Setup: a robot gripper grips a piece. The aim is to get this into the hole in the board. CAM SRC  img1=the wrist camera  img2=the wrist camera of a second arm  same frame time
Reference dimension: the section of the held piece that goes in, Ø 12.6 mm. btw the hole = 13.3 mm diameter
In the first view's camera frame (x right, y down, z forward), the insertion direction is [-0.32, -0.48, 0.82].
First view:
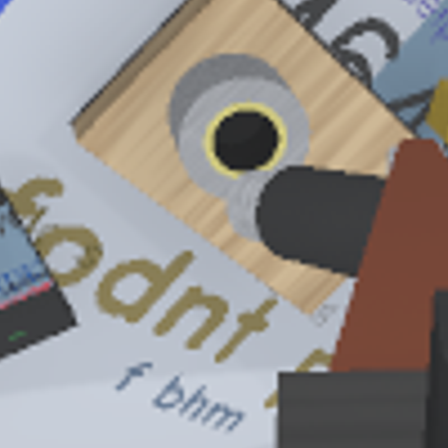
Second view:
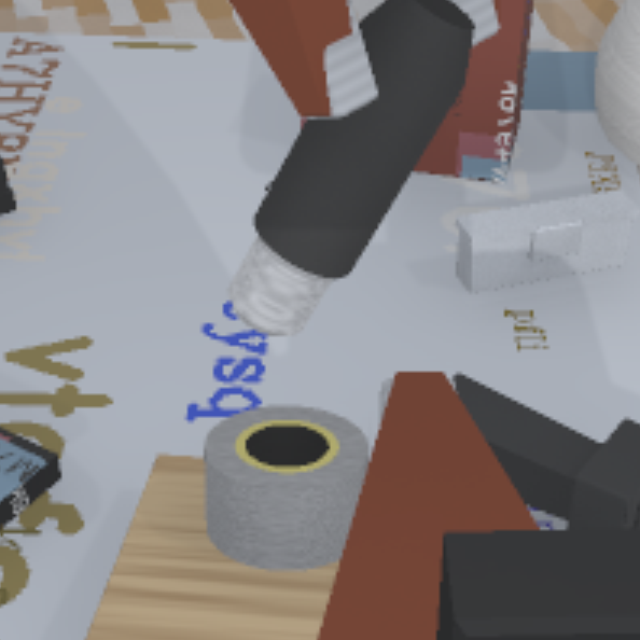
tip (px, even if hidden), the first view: (252, 203)
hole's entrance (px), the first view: (245, 141)
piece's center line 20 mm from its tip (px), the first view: (317, 217)
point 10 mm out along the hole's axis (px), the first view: (256, 162)
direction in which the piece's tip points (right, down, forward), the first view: [-0.63, -0.15, 0.76]
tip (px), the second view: (261, 316)
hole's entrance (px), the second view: (287, 445)
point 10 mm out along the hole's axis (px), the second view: (287, 389)
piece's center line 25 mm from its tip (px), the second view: (339, 180)
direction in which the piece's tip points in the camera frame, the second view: [-0.48, 0.69, 0.53]
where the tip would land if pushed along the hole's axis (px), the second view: (261, 441)
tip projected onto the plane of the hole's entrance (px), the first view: (229, 154)
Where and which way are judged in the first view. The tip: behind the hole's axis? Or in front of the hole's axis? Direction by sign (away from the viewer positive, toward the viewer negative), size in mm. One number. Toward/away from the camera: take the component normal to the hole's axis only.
1.0
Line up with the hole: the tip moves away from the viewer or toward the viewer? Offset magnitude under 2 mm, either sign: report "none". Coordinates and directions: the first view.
none
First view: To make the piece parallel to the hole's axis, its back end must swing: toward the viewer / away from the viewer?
away
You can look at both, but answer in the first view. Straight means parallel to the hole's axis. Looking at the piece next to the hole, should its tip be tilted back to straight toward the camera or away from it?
Its tip should be tilted back toward the camera.
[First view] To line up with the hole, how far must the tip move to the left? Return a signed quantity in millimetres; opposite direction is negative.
-4.1
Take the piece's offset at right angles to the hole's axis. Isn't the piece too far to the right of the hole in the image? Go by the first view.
No
